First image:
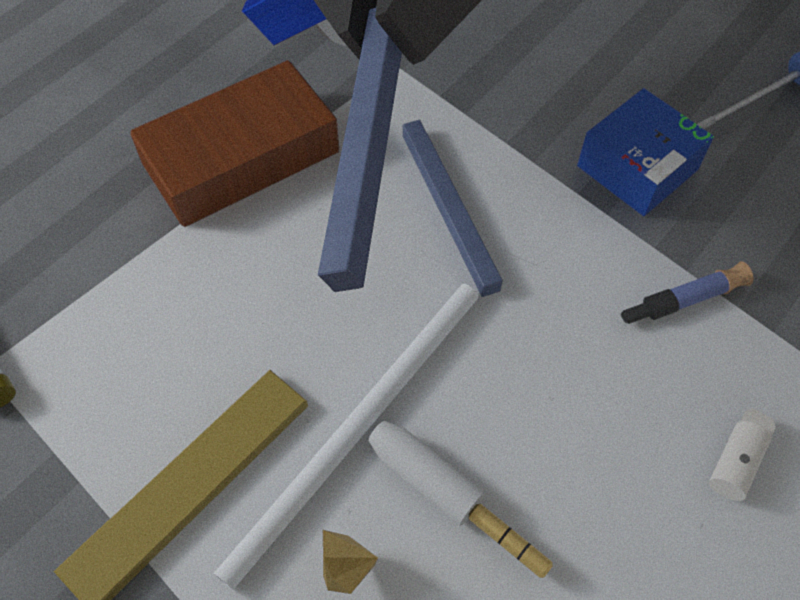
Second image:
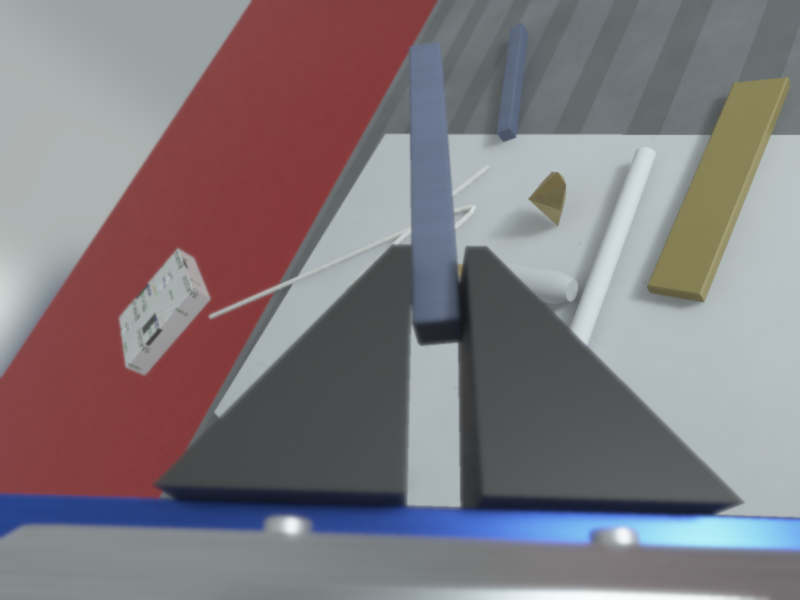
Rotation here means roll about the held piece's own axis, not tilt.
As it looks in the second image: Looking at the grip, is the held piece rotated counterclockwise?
yes
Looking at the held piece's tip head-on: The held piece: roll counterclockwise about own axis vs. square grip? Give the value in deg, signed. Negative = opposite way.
-10
